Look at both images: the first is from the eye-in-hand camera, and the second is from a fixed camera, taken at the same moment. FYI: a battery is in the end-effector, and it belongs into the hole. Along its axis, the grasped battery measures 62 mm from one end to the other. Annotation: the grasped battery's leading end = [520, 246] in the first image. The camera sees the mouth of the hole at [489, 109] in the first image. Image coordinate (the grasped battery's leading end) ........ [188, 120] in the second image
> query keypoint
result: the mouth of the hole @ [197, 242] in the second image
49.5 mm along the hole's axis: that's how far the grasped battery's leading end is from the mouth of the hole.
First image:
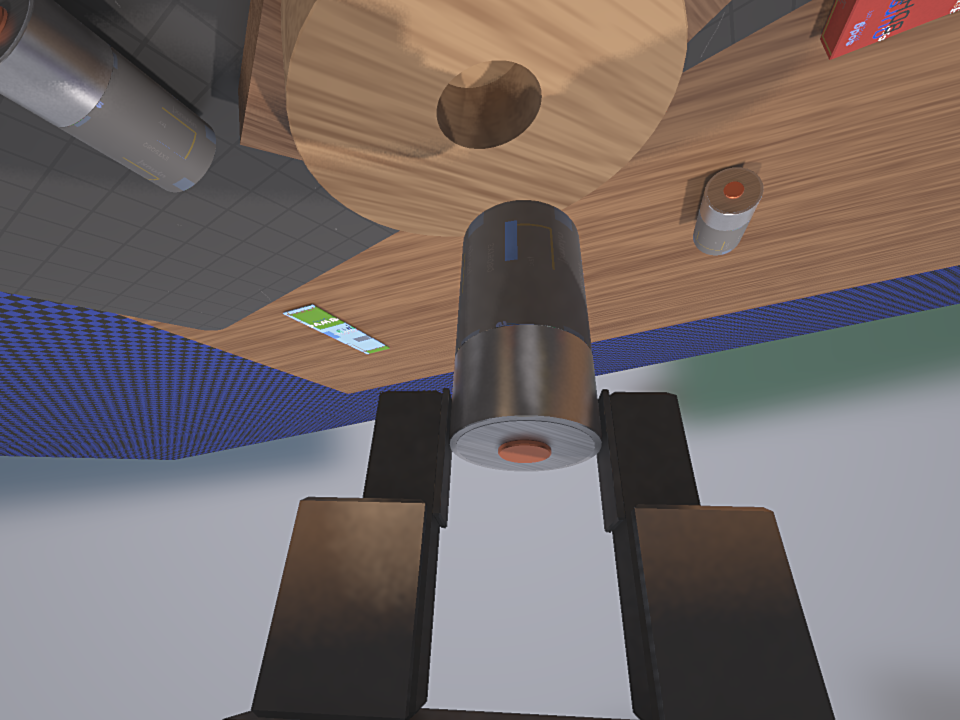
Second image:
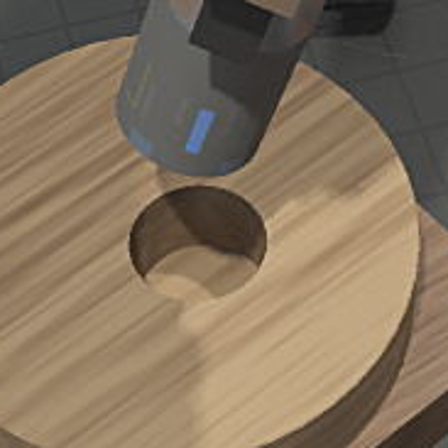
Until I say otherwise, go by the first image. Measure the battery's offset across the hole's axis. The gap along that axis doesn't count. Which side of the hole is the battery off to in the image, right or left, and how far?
Right, 1 mm

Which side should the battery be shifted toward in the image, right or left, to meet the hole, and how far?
Left, 1 mm

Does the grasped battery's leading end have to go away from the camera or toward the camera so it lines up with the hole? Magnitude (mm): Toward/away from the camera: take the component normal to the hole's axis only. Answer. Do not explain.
away, 1 mm

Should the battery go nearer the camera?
No

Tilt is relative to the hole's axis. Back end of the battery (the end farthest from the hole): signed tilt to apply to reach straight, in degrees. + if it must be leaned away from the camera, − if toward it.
18°

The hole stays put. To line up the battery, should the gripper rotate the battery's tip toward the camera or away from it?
Rotate the tip 18° toward the camera.

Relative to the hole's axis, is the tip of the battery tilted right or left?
right
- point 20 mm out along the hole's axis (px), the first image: [500, 162]
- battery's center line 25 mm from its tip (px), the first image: [521, 316]
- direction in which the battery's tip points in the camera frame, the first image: [0.04, -0.86, 0.51]
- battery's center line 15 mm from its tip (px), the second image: [207, 74]
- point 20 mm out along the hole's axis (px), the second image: [193, 194]
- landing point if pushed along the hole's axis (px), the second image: [200, 244]
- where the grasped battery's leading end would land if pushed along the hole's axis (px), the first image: [490, 107]

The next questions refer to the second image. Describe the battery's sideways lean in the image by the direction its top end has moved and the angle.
Right, 19°
